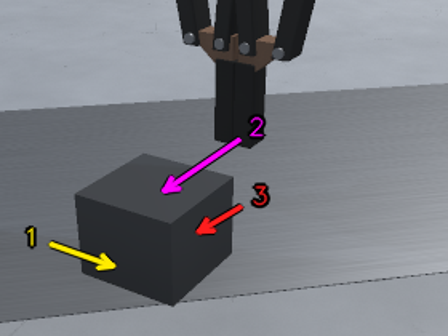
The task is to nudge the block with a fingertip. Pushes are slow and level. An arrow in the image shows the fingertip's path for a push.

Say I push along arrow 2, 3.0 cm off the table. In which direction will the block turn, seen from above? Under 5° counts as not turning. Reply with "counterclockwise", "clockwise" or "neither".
neither
